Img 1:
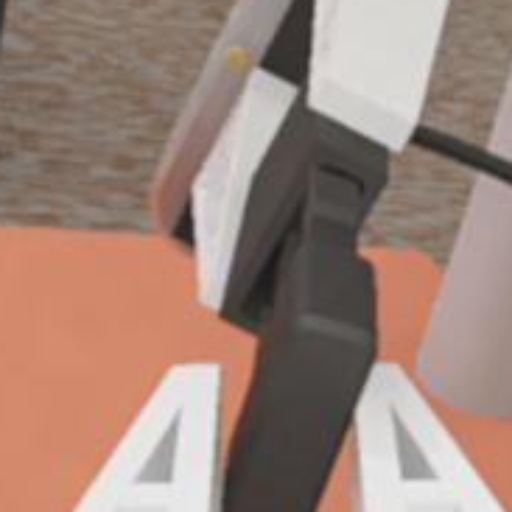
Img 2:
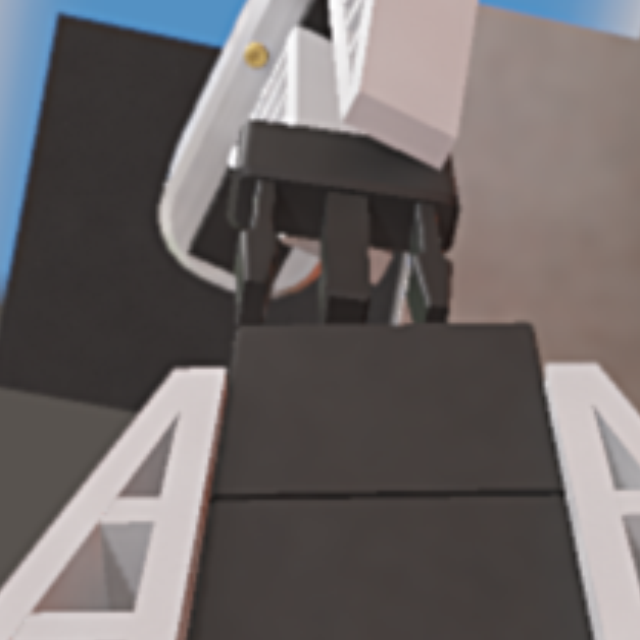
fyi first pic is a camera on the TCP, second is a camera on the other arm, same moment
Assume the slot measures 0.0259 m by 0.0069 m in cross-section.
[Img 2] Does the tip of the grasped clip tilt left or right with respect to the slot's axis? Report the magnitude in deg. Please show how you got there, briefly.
Tip at (344, 318)
30 mm back along its center line: (344, 211)
If it were straight, that would be at (348, 207)
The difference has a component of 4.1 px left
At about 7.92 px/mm, that's 4.1 / 7.92 = 0.5 mm
Its rear end leans asin(0.5 / 30) = 1° that way, so its tip points right
So: Right, 1°
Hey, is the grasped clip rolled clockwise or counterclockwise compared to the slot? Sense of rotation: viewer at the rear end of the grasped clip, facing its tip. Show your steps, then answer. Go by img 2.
Across its tip, its midline runs from (240, 305) to (445, 332)
Matched to the slot, that would run from (240, 321) to (447, 316)
So it's rolled about 10° counterclockwise
So: Counterclockwise
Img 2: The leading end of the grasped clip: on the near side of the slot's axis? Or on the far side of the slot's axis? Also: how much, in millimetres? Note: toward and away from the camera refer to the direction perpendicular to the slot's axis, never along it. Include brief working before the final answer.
Img 2: tip at (344, 318), slot at (386, 372)
Img 1: tip at (307, 253), slot at (300, 249)
Let g be the gap along the axis, d the offset away from img 2's camera, and s the offset to the right in img 2
s ≈ -4.5 mm
In img 2 it looks 5.9 mm out along the axis: 0.5 g - 0.87 d - 0.02 s = 5.9
In img 1 it looks 0.3 mm out along the axis: 0.42 g + 0.29 d + 0.86 s = 0.3
Solving: g = 10.4 mm, d = -0.7 mm
So: Near side, 0.7 mm
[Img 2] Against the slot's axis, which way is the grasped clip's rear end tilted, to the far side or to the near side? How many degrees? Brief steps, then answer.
Tip at (344, 318)
30 mm back along its center line: (344, 211)
If it were straight, that would be at (348, 207)
The difference has a component of 3.7 px to the far side
At about 7.22 px/mm, that's 3.7 / 7.22 = 0.5 mm
Its rear end leans asin(0.5 / 30) = 1° that way, so its tip points to the near side
So: Far side, 1°
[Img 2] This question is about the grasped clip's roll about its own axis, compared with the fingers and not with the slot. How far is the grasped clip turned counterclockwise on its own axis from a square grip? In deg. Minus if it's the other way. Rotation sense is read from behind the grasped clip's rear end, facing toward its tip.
-18
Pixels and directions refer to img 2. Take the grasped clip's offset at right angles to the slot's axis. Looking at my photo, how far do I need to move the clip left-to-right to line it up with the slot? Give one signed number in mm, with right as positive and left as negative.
+4.5 mm
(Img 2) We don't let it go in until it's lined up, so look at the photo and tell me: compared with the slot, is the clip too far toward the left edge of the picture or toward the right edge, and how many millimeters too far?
Toward the left edge, 4.5 mm
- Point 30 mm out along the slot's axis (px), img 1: (286, 355)
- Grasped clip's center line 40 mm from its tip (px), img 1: (295, 411)
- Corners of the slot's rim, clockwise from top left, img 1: (322, 160), (368, 183), (280, 333), (236, 312)
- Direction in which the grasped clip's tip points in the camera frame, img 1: [0.05, -0.45, 0.89]
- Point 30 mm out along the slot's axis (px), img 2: (384, 248)
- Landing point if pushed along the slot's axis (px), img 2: (342, 367)
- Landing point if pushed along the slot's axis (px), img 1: (311, 221)
